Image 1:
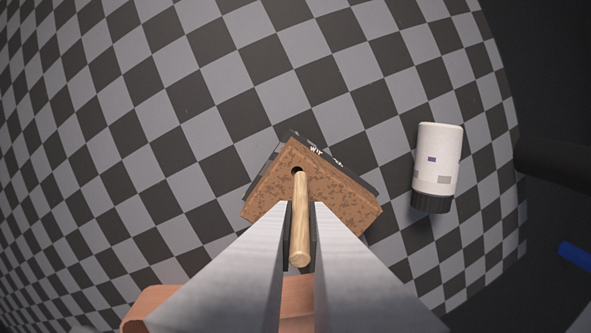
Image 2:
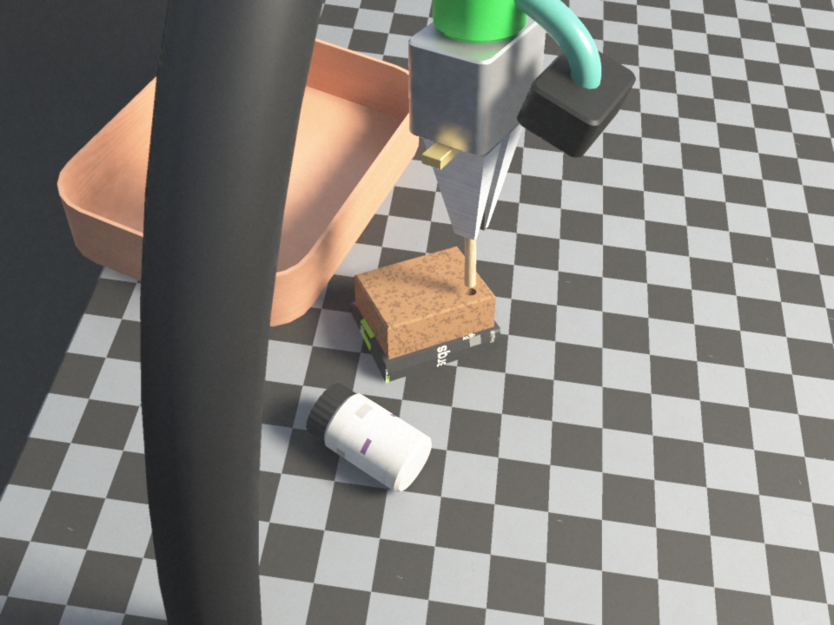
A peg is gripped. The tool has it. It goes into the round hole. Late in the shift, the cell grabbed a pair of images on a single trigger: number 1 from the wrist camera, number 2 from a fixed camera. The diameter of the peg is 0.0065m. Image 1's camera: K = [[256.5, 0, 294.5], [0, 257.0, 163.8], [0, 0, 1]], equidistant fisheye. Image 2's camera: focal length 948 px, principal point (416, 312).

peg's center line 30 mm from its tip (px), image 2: (470, 244)
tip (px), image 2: (469, 284)
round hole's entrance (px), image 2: (470, 291)
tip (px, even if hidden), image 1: (300, 176)

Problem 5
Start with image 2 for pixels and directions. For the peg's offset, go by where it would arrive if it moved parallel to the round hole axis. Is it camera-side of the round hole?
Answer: Yes.

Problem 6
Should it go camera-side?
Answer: No.
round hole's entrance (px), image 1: (297, 172)
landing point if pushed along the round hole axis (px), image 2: (469, 293)
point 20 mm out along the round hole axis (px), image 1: (296, 186)

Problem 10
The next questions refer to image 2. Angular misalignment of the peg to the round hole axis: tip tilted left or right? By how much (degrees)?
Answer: right, 1 degree
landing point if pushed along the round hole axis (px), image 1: (300, 171)

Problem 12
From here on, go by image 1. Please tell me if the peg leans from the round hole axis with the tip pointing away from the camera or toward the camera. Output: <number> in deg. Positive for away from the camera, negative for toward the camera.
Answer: -1
